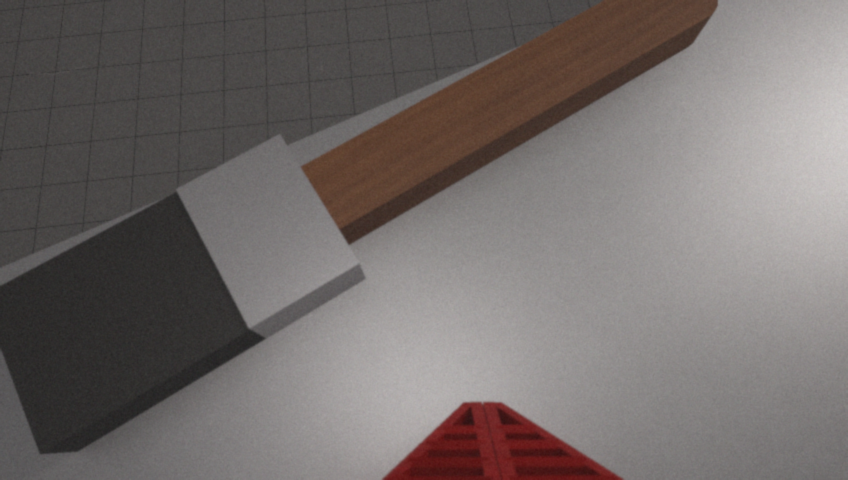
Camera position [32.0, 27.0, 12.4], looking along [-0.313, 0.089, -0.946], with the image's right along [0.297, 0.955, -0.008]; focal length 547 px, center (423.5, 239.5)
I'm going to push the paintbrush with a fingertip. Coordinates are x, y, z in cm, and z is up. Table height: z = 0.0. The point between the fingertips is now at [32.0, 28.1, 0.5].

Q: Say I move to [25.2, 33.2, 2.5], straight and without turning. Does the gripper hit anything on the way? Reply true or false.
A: false
